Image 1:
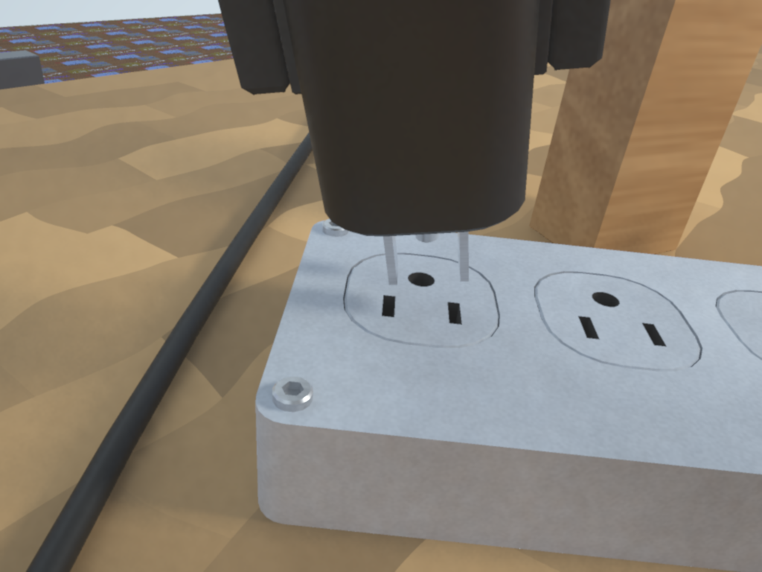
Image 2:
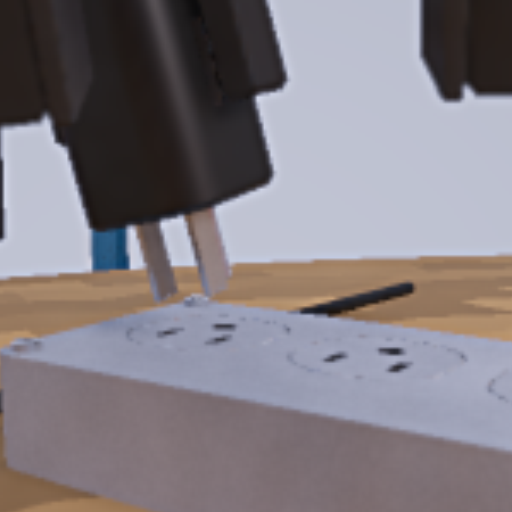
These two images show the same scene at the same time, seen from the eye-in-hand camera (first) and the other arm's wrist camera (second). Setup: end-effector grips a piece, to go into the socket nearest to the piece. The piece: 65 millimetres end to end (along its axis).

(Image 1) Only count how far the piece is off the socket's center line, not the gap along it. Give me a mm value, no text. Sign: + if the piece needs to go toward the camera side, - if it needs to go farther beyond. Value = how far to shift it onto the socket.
-0.8
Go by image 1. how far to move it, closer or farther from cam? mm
farther, 0.8 mm
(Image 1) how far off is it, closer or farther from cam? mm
closer, 0.8 mm
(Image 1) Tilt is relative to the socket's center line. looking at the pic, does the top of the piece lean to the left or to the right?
left
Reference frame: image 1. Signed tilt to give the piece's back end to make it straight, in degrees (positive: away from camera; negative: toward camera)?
+11°
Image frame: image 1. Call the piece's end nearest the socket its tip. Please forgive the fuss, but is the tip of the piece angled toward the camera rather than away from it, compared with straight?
No
